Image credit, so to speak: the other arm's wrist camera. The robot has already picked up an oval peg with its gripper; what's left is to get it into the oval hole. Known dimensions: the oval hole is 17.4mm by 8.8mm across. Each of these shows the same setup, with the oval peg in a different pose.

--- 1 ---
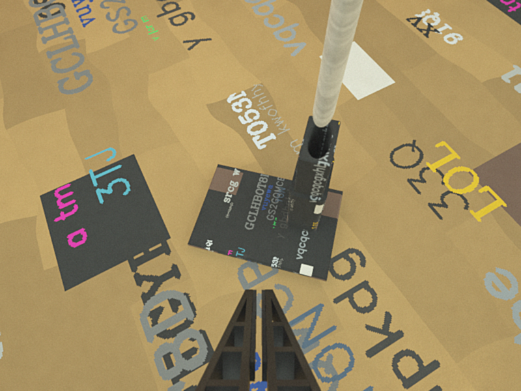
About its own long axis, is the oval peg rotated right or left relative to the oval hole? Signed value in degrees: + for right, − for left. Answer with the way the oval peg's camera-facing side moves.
0

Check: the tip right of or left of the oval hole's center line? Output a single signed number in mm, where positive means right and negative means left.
-1

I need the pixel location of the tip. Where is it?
(324,108)

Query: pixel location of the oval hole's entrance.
(320,139)

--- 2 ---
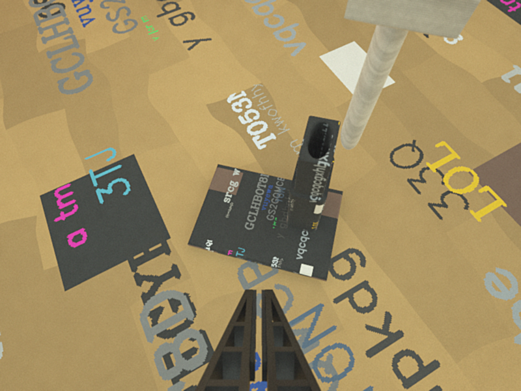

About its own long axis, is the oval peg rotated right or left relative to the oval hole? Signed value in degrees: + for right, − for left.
-2

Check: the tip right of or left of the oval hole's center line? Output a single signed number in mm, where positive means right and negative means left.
10

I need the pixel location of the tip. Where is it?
(351,131)

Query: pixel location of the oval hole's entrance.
(320,139)
